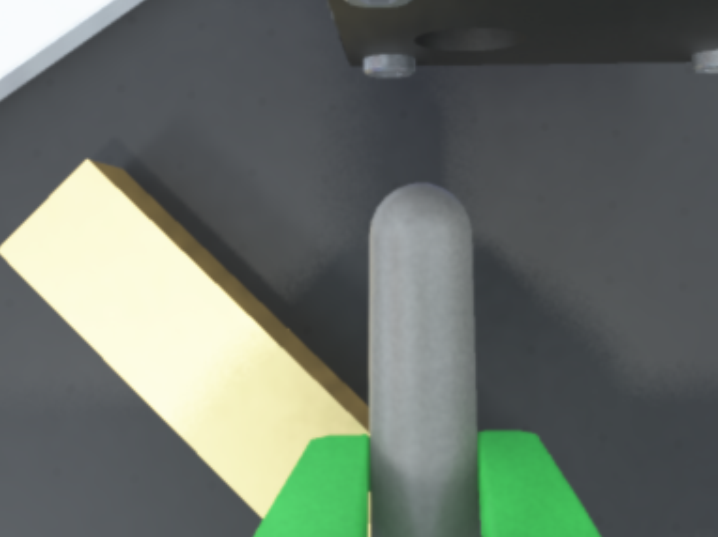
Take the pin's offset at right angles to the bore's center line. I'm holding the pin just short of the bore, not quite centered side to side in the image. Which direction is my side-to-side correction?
Rightward.
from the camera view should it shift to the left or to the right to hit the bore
to the right
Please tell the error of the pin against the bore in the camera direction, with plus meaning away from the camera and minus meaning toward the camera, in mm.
+3.2 mm
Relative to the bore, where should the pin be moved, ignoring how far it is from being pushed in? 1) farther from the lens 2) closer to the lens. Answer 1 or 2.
2
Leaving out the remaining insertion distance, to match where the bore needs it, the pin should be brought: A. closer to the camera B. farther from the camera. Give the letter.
A
